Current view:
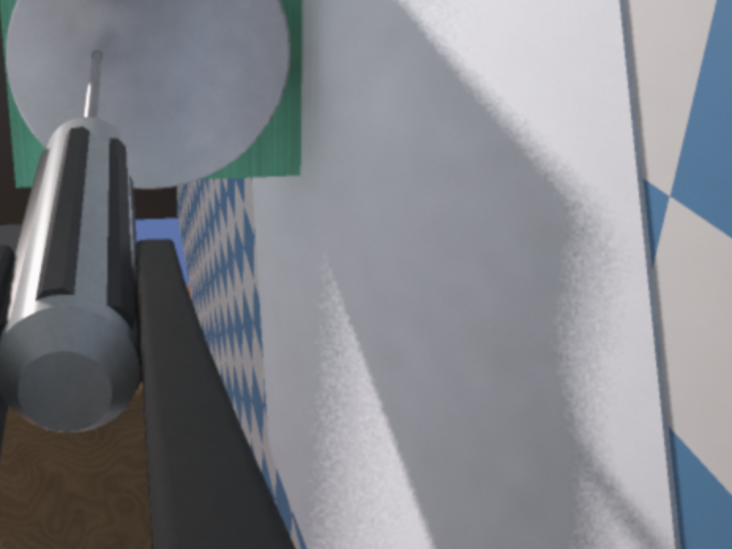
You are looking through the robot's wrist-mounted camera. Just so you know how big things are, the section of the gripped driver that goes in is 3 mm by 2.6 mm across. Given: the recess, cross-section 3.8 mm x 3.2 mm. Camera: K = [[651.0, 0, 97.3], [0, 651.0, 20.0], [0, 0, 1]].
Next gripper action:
It's lined up and straight, so push it straight in.
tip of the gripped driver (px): (96, 56)
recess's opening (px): (96, 55)
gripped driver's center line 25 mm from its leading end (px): (94, 81)
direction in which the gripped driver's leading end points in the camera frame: [0.02, -0.21, 0.98]
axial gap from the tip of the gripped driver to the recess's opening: 1.3 mm
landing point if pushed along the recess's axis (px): (96, 54)
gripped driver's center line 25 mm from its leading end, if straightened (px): (94, 80)
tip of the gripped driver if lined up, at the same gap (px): (96, 57)
